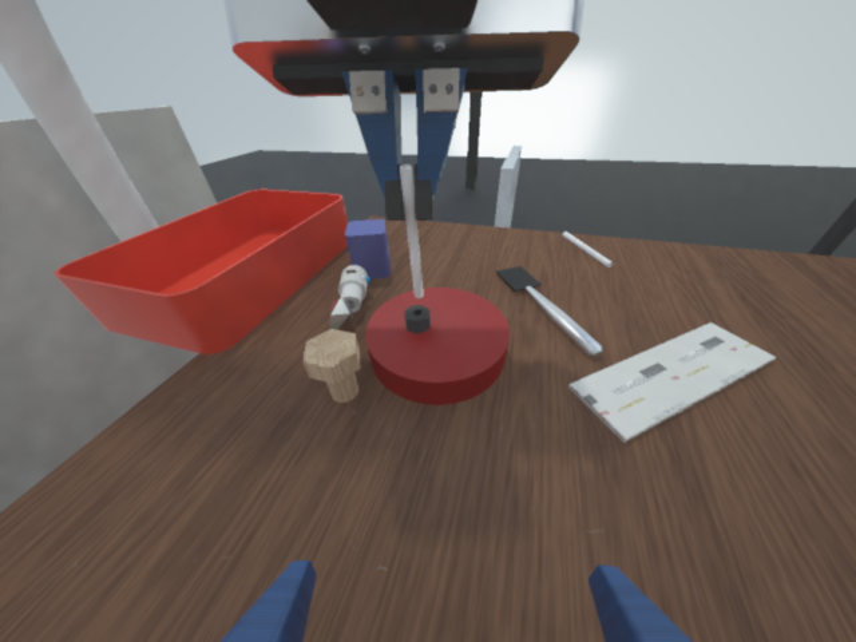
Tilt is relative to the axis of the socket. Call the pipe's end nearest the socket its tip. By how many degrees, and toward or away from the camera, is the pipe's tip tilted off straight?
4 degrees, away from the camera.
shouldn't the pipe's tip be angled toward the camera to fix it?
yes
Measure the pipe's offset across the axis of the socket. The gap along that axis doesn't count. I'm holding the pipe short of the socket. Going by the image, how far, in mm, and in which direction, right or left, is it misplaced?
2.1 mm, right
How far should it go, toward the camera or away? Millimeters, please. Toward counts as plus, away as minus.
+6.5 mm
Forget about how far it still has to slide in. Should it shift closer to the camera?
Yes
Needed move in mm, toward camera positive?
6.5 mm
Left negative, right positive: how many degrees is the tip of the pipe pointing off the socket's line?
2°
